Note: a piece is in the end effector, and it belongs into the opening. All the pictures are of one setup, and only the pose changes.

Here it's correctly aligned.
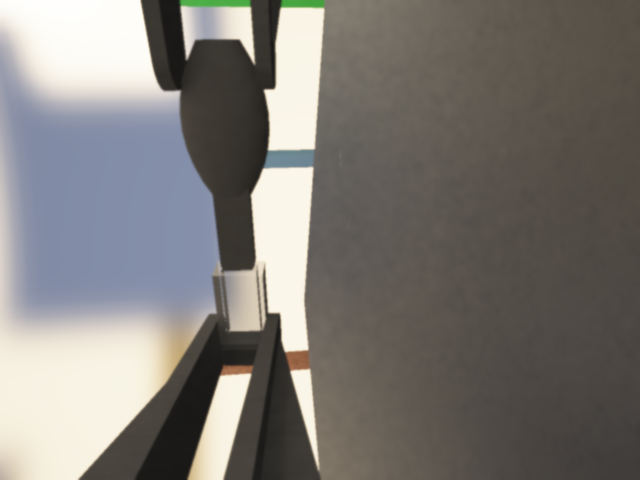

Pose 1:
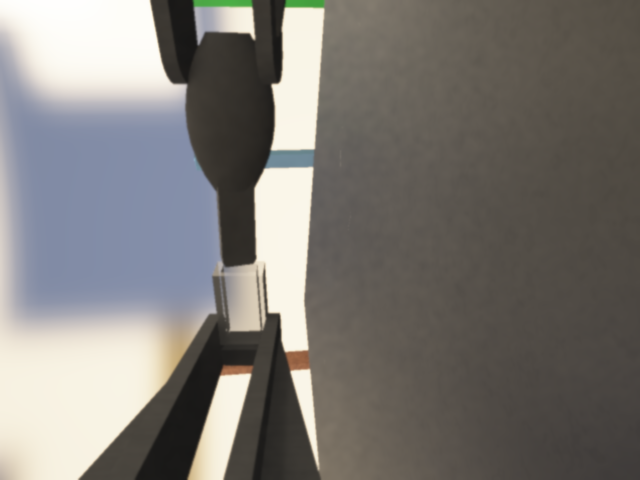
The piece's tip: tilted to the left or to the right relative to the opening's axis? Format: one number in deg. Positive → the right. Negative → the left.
-2.4
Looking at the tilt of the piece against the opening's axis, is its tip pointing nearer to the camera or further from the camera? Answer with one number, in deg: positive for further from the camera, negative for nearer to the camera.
0.7
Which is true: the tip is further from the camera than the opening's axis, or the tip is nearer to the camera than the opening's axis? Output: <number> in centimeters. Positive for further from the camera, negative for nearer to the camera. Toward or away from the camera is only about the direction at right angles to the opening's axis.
0.0
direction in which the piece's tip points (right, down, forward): [-0.03, 0.91, 0.42]

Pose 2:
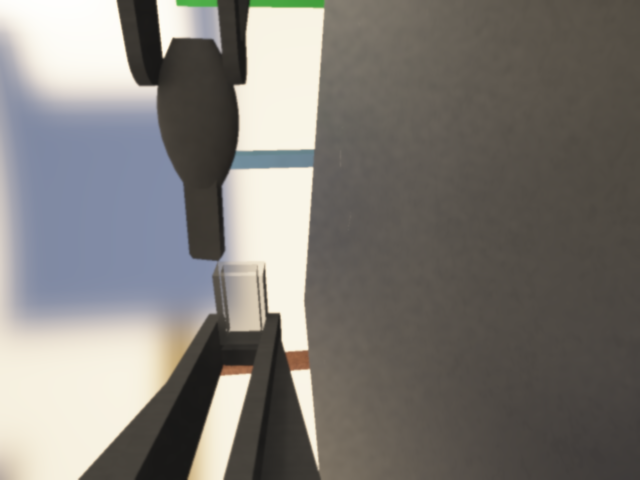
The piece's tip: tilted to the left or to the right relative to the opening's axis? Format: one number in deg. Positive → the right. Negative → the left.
-2.8
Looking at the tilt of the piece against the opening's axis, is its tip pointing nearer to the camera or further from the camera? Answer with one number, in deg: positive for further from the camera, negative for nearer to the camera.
-0.1
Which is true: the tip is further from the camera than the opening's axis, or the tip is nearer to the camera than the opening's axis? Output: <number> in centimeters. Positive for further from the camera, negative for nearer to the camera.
0.7
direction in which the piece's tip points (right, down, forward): [-0.04, 0.91, 0.41]

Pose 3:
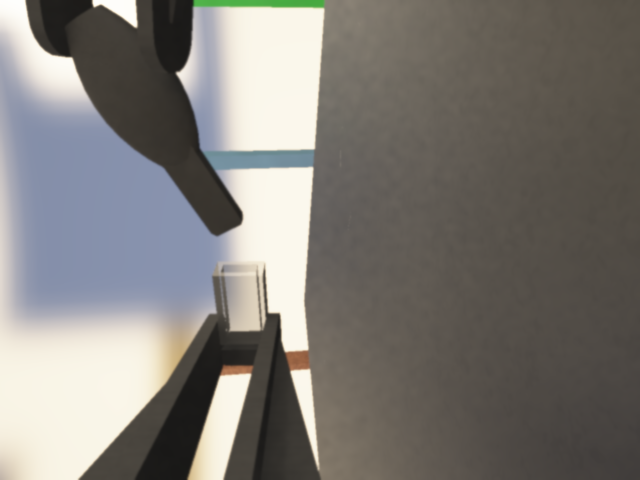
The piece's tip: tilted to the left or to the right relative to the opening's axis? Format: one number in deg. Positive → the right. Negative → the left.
27.4
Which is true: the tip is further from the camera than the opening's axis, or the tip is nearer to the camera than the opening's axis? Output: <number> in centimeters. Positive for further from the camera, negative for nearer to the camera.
0.1
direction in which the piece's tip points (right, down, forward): [0.47, 0.78, 0.41]

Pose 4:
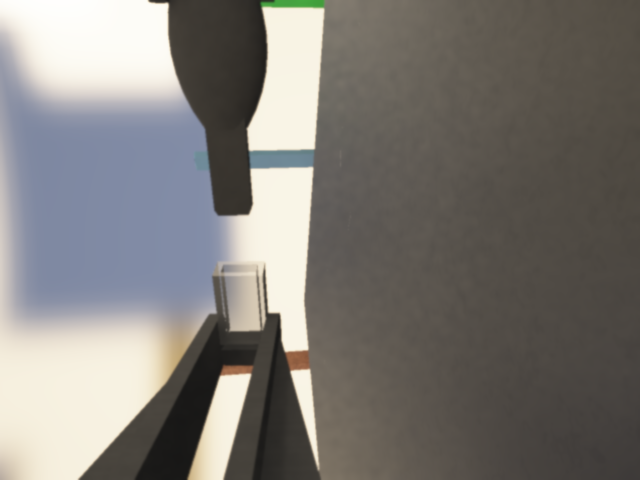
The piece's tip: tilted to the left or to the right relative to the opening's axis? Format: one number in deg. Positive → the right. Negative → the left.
0.0
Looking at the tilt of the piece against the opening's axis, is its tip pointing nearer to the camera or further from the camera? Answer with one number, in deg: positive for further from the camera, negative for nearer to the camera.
0.0
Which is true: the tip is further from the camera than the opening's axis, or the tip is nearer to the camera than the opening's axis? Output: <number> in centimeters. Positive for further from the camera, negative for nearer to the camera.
-0.3
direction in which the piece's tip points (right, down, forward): [0.01, 0.91, 0.42]

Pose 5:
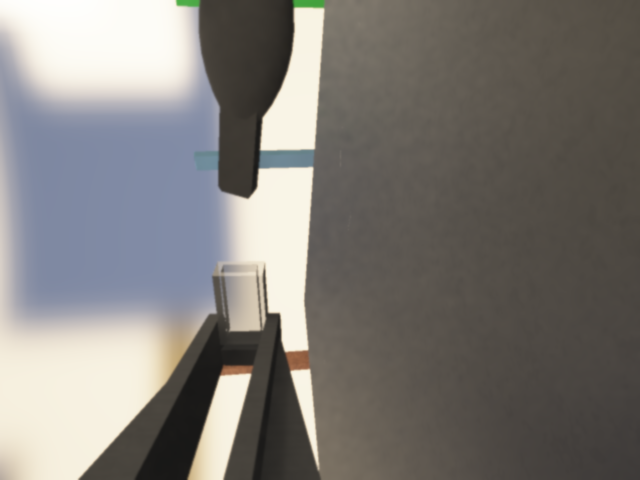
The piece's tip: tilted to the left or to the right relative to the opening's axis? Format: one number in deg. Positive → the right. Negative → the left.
-6.7
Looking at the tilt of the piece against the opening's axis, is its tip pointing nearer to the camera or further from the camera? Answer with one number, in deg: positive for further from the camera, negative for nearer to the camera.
13.5
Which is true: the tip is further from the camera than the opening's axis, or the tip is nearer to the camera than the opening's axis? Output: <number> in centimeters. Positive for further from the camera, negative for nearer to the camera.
0.1
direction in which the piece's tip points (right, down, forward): [-0.15, 0.79, 0.59]

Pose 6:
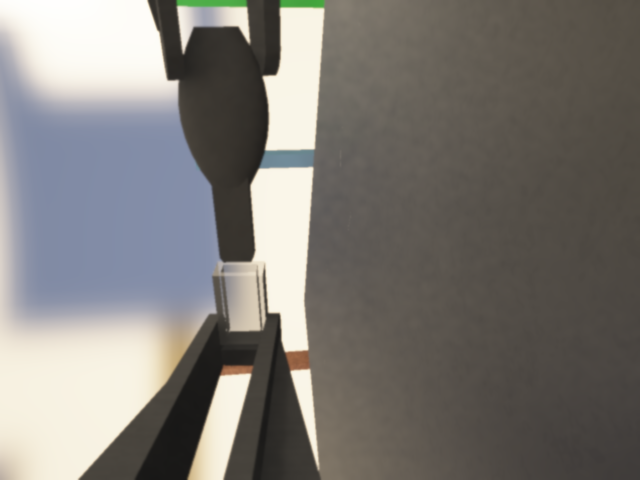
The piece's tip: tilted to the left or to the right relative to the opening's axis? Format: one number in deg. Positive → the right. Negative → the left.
0.0
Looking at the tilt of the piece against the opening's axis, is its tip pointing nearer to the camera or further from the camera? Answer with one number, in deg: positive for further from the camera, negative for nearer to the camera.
0.1
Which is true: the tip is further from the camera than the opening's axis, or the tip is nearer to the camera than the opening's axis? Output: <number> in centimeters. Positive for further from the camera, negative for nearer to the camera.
0.0
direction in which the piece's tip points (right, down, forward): [0.01, 0.91, 0.42]

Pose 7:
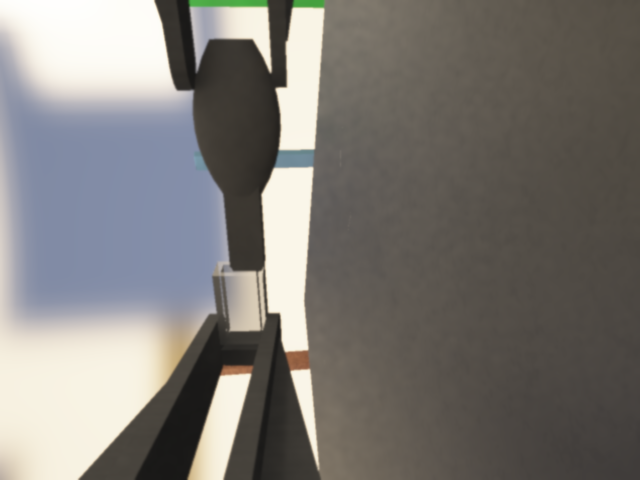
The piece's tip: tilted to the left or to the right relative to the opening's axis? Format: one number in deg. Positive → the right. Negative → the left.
-0.5
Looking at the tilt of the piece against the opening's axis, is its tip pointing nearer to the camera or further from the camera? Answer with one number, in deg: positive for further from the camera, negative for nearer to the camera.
-2.6
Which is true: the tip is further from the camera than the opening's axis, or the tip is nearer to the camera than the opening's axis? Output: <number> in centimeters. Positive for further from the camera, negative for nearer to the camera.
-0.1
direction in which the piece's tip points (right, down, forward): [0.01, 0.93, 0.38]
